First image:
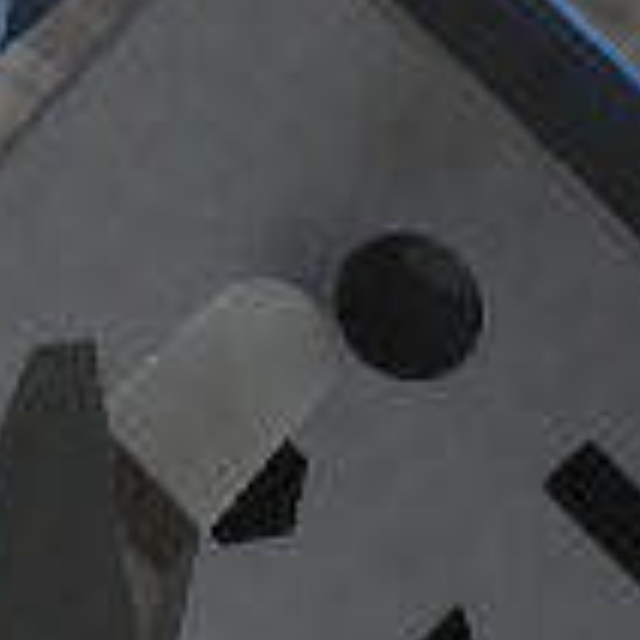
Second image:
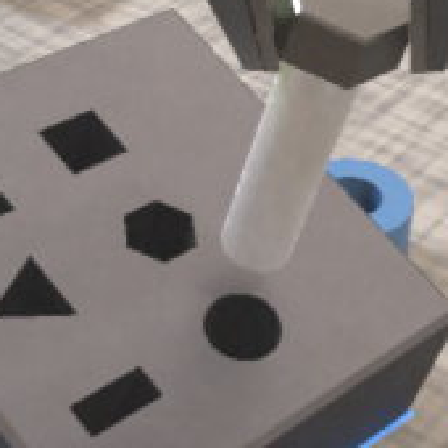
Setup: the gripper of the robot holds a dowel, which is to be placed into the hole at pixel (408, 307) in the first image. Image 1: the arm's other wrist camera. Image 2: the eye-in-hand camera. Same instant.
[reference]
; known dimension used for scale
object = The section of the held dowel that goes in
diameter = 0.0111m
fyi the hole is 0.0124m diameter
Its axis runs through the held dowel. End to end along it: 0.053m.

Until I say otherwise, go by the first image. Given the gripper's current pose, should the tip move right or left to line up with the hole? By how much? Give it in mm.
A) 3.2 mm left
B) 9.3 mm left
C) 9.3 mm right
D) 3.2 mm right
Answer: C
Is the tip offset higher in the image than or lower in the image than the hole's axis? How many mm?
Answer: Lower, 1.3 mm
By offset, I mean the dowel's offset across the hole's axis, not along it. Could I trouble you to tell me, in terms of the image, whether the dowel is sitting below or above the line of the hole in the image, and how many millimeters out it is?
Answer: Below, 1.3 mm
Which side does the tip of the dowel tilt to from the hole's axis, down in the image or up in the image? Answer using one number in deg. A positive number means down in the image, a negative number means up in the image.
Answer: 2
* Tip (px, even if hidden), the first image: (269, 345)
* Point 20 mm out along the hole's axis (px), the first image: (353, 394)
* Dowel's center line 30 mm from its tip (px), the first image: (145, 476)
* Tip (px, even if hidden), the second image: (255, 245)
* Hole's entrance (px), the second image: (243, 326)
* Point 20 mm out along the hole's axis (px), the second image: (269, 250)
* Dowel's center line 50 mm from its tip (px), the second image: (345, 8)
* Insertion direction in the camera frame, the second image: [-0.30, 0.64, 0.71]
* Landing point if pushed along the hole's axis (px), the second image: (245, 276)
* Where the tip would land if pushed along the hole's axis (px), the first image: (295, 310)
